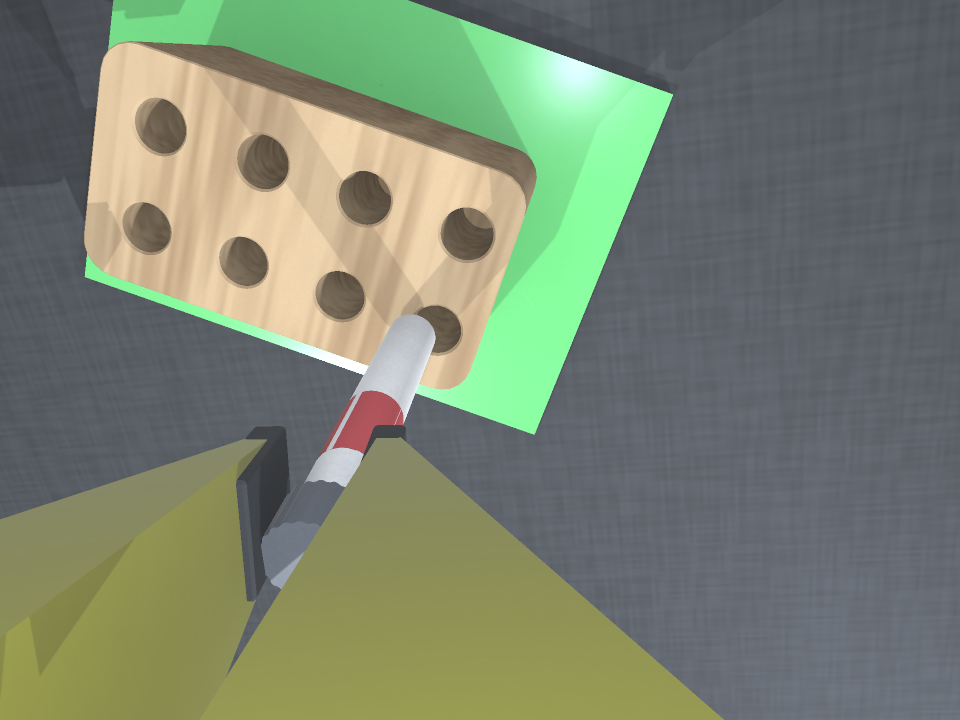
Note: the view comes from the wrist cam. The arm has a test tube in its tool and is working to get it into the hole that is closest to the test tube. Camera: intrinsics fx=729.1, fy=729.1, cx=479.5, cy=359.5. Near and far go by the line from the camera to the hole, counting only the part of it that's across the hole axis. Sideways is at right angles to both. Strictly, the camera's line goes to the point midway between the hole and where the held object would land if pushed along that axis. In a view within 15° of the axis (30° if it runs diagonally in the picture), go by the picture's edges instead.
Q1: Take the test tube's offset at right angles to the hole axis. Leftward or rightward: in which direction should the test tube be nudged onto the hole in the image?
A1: Rightward

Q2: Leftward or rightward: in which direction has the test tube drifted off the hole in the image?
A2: Leftward

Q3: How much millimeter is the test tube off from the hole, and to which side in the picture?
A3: 5 mm to the left

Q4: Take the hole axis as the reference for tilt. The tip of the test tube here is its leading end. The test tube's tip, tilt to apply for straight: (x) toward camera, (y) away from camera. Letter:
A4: y

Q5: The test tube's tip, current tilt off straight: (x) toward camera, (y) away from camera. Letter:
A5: x

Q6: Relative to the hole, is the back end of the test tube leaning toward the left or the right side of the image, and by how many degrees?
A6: Toward the right side, 3 degrees

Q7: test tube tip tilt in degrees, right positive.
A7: -3

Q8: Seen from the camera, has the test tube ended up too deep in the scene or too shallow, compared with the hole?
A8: Too deep

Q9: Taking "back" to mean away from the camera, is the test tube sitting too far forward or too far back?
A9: too far back

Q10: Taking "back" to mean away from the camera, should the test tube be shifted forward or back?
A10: forward
